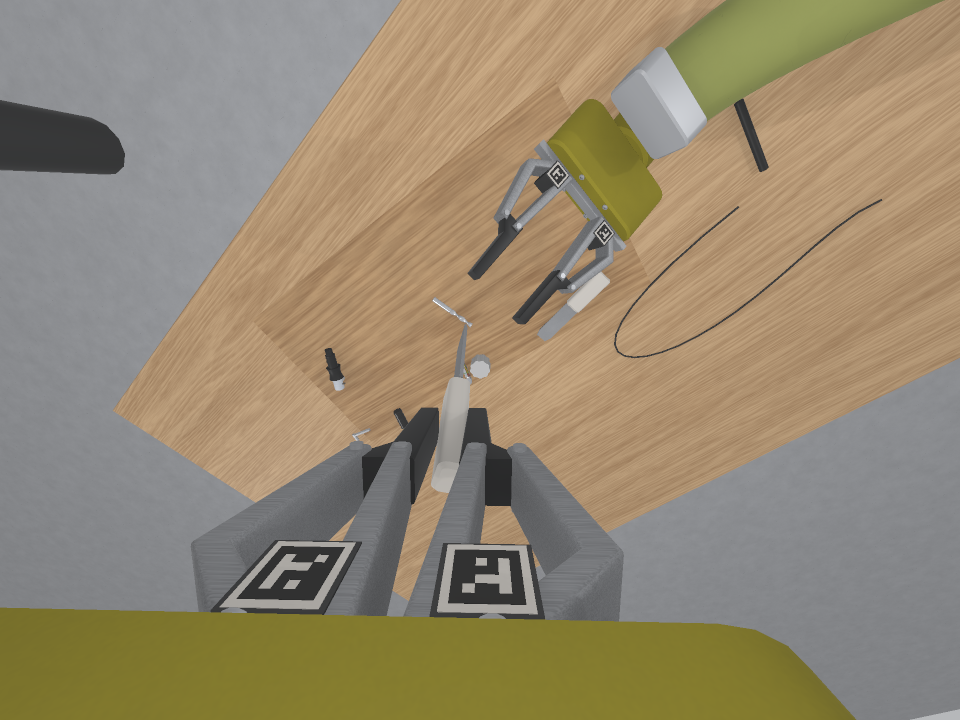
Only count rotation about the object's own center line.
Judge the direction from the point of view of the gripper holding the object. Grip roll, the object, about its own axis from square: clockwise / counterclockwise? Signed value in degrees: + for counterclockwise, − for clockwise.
-16
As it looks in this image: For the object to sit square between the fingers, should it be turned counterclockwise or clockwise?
counterclockwise
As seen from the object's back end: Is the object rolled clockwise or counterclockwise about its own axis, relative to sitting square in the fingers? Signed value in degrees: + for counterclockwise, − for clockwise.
-16
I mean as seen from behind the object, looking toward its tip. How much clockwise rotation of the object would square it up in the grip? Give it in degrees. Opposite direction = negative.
-16
